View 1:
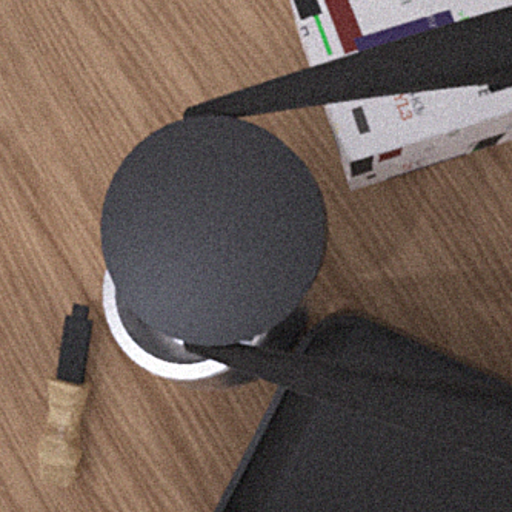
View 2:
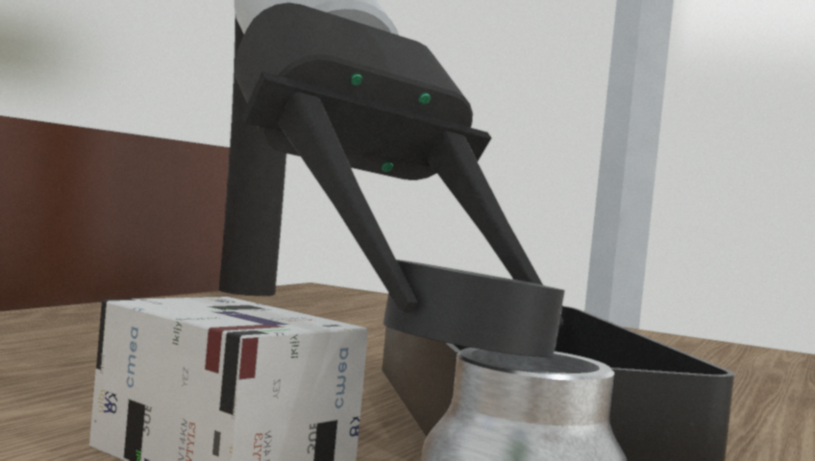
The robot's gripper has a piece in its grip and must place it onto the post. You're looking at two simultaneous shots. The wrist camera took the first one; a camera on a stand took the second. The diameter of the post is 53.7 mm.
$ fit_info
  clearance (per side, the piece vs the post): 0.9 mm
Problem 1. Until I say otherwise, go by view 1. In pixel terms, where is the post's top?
[181, 293]

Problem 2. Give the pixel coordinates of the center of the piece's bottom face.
[226, 229]

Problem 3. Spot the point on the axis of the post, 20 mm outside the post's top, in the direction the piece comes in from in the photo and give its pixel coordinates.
[161, 294]

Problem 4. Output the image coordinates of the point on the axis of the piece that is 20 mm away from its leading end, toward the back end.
[209, 230]

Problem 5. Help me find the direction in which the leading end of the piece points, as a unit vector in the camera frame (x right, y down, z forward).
[0.28, 0.00, 0.96]

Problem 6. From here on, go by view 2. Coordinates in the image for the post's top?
[535, 360]

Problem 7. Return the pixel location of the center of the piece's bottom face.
[467, 339]

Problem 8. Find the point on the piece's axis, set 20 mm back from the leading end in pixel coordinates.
[477, 282]

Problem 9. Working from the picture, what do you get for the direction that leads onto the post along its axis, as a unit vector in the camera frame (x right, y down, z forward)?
[-0.10, 0.99, 0.04]

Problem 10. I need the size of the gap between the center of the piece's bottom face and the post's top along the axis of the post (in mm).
5 mm

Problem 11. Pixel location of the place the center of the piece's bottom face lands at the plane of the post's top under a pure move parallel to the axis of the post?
[466, 352]

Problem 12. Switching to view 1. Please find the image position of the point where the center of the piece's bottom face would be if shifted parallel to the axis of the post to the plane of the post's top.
[229, 230]

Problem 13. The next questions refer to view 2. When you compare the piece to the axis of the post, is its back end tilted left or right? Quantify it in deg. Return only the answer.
right, 4 degrees

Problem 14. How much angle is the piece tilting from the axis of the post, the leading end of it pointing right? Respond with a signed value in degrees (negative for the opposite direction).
-4

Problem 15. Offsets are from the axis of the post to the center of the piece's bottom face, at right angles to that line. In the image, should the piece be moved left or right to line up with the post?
Right

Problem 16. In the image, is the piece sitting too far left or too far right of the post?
Left

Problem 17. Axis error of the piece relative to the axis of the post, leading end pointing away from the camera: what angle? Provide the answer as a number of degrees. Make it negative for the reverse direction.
-4

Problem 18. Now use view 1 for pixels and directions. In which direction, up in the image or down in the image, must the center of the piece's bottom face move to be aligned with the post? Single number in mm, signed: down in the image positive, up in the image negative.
+18

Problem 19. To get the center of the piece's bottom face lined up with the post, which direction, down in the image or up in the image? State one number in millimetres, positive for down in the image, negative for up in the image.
+18
